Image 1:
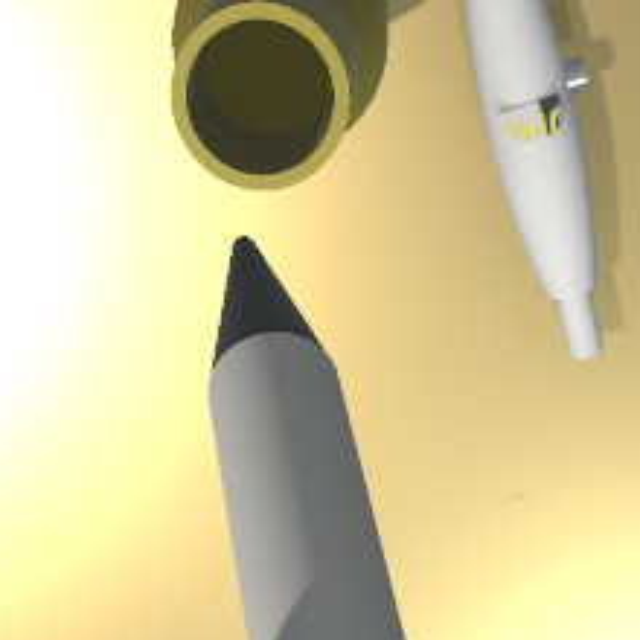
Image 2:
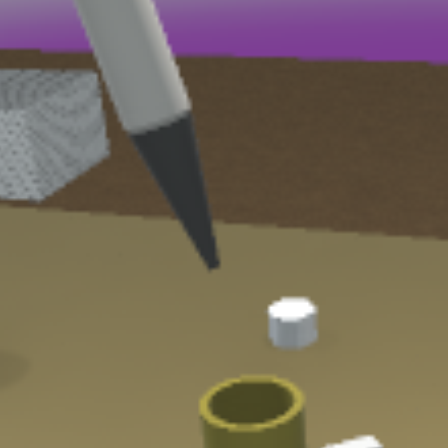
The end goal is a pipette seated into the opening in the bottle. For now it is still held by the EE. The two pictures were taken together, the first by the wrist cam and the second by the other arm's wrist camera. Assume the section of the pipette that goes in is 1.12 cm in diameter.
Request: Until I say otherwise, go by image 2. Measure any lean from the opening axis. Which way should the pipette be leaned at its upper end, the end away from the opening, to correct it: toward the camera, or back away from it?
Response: Toward the camera

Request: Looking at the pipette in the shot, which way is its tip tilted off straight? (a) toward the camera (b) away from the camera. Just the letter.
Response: a

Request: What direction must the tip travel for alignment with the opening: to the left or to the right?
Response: Right

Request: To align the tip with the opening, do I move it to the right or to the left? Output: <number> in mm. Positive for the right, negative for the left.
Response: 4.2

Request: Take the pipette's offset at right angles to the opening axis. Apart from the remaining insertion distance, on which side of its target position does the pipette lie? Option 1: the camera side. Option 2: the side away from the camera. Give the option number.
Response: 2

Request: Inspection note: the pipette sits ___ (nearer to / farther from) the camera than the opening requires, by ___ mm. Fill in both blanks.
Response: Farther from, 9.6 mm

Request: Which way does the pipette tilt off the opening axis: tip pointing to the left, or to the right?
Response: Right

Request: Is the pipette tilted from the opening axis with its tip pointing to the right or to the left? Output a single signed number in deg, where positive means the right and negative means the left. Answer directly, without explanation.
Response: 15
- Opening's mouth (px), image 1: (260, 98)
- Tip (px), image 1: (243, 246)
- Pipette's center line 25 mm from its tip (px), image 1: (271, 381)
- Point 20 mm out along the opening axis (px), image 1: (248, 130)
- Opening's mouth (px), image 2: (251, 401)
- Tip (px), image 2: (214, 267)
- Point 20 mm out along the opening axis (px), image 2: (242, 300)
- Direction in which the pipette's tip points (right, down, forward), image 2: [0.31, 0.87, 0.38]
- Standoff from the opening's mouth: 22.4 mm
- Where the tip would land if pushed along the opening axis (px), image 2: (225, 378)
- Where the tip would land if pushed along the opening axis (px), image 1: (256, 201)

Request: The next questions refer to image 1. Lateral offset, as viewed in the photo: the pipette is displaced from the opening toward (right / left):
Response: Left
